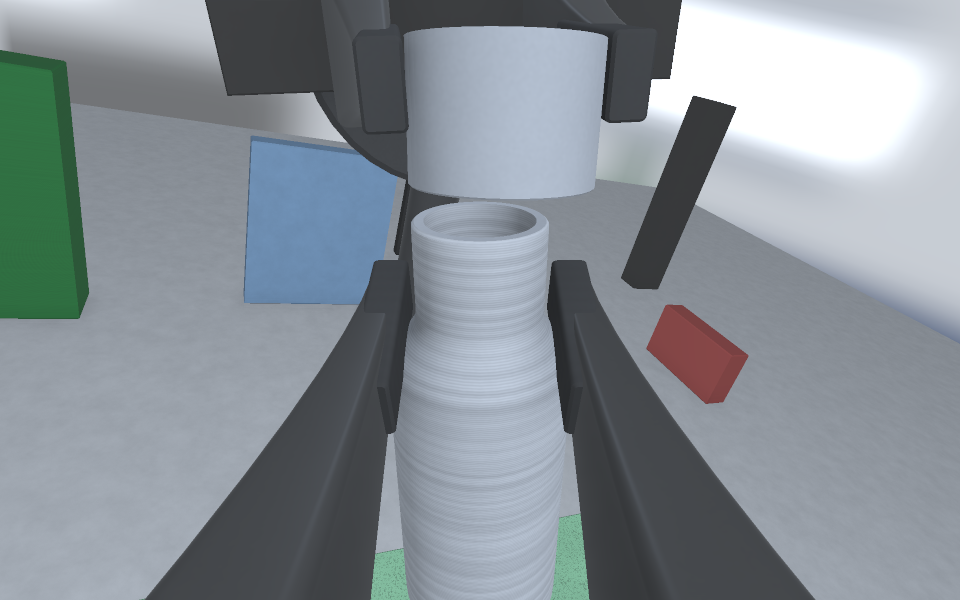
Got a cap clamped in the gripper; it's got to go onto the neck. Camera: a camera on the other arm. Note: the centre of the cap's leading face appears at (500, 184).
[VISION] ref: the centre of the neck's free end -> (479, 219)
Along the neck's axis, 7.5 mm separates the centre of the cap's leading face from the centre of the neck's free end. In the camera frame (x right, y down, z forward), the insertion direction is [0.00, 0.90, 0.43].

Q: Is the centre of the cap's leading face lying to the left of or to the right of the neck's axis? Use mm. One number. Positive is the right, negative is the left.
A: 3.5
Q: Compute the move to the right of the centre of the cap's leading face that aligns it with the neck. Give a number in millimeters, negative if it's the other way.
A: -3.5
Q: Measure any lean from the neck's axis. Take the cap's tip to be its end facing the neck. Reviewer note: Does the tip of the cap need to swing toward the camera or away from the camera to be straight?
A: The tip needs to swing 5° away from the camera.
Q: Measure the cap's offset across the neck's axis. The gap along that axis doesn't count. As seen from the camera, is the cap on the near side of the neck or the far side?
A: near
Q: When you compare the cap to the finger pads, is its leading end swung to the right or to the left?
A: left
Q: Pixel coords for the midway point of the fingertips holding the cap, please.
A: (510, 82)
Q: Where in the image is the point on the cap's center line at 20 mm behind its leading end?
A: (504, 50)
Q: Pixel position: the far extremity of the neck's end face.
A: (481, 201)
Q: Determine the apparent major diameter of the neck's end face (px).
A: 133 px
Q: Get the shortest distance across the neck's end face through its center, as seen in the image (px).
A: 40 px
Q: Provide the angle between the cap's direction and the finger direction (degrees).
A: 81°
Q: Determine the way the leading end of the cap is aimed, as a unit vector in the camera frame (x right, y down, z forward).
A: [-0.02, 0.94, 0.35]
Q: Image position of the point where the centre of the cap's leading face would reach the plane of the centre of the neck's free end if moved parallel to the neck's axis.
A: (500, 228)
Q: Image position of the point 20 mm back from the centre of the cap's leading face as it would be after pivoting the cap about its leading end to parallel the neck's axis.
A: (503, 49)
